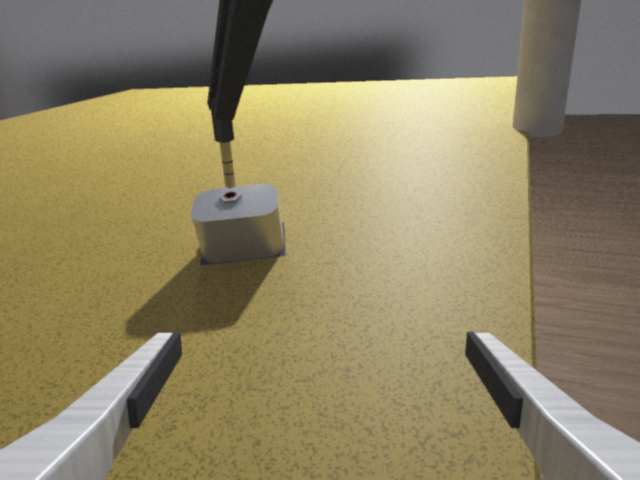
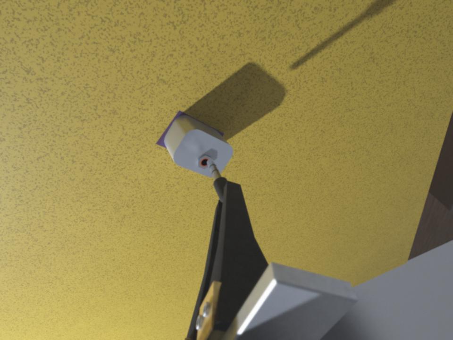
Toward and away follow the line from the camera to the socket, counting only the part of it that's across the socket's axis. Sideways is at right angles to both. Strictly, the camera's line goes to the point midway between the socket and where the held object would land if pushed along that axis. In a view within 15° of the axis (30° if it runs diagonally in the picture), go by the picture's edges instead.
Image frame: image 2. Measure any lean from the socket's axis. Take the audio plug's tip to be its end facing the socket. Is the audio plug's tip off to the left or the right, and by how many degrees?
The right, 7°
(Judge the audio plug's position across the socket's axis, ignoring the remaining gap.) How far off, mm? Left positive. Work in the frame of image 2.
-4 mm
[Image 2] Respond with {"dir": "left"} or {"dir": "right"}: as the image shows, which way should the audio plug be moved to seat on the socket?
{"dir": "left"}
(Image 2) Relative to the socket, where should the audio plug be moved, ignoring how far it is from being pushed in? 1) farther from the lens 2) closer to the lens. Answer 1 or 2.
1
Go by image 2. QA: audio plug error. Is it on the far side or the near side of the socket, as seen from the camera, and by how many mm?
Near side, 4 mm
